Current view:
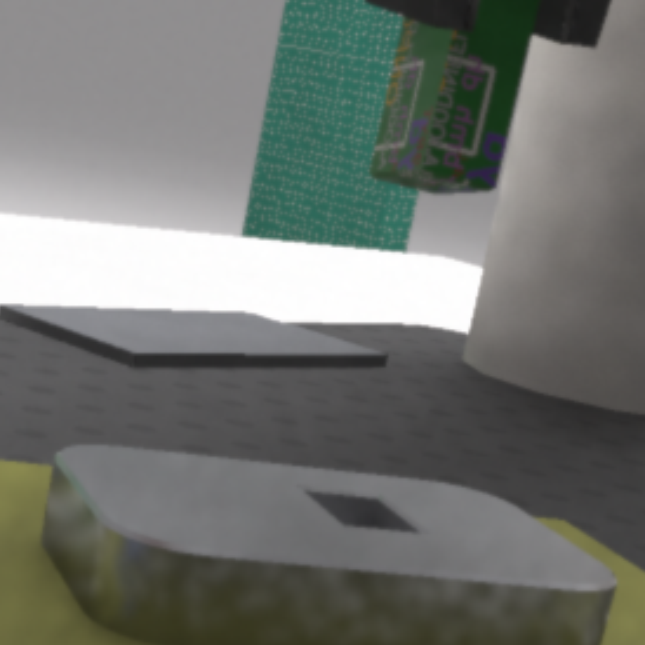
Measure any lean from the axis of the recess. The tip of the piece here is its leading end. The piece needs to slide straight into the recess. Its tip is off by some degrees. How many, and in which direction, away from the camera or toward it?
10 degrees, toward the camera.
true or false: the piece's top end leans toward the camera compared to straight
false
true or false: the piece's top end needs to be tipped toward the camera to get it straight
true
